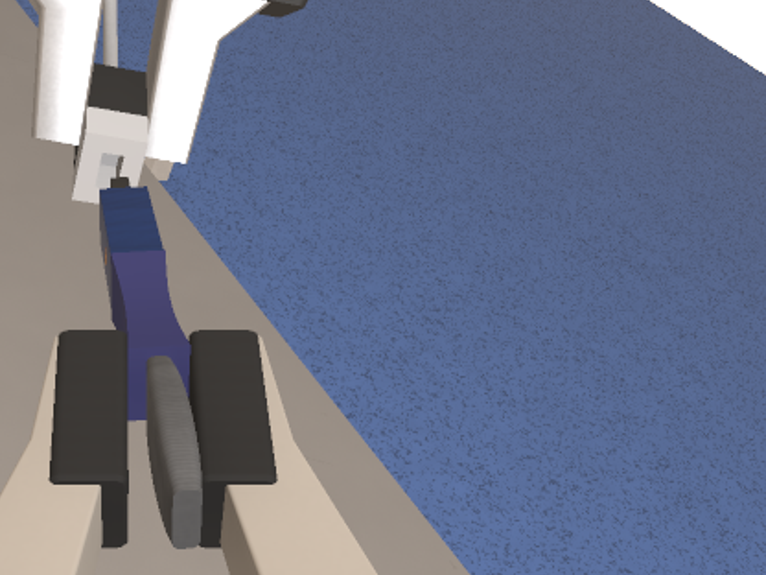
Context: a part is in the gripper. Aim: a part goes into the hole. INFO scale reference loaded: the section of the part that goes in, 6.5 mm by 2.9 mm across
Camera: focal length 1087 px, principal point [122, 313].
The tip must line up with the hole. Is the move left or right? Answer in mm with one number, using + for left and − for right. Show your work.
Tip at [119, 194], hole at [109, 171]
Gap along the axis ≈ 11.8 mm
Pushed straight in, it lands at [119, 153]
Its miss has a component of 9.9 px right
Scale that way ≈ 5.77 px/mm
Offset = 9.9 / 5.77 = 1.7 mm
Answer: 1.7
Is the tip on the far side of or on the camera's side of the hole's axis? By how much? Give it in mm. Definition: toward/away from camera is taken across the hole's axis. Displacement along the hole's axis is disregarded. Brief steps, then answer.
Tip at [119, 194], hole at [109, 171]
Gap along the axis ≈ 11.8 mm
Pushed straight in, it lands at [119, 153]
Its miss has a component of 18.0 px towards the camera
Scale that way ≈ 4.81 px/mm
Offset = 18.0 / 4.81 = 3.7 mm
Answer: 3.7 mm to the camera's side
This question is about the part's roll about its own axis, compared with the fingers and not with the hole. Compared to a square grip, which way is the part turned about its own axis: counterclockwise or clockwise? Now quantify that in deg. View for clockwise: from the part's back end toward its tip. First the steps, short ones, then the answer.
Across its tip, its midline runs from [110, 194] to [128, 193]
Square in the fingers, that would run from [110, 194] to [128, 194]
So it's rolled about 0°
Answer: 0°
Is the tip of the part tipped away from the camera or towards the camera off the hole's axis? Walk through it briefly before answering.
If it were straight, the part would be seen about 36° from end-on
It's seen about 27° from end-on
Its back end leans 36 - 27 = 9° towards the camera, so its tip points away from the camera
Answer: away
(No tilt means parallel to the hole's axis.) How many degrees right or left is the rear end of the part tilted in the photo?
5° right.
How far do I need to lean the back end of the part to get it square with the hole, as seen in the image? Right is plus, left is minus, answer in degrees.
-5°
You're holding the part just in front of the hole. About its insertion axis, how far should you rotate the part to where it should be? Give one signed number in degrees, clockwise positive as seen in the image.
+11°
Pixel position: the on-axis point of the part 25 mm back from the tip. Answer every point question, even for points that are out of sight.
[135, 271]
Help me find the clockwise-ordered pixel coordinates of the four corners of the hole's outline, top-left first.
[102, 152], [124, 156], [115, 190], [94, 187]
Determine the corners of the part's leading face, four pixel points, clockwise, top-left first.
[110, 176], [128, 176], [128, 211], [110, 212]
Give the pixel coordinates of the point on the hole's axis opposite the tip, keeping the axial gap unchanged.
[108, 212]
